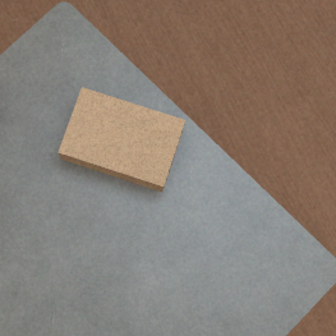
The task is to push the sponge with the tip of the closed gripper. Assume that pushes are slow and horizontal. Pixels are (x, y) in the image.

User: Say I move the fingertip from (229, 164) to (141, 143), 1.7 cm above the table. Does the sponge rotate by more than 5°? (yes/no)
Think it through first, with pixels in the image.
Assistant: In the image, it goes mostly left.
The center of mass is at (122, 139).
The push's line passes through the center of mass.
Pushing left, through the center of mass, slides it with almost no turn.
Answer: no
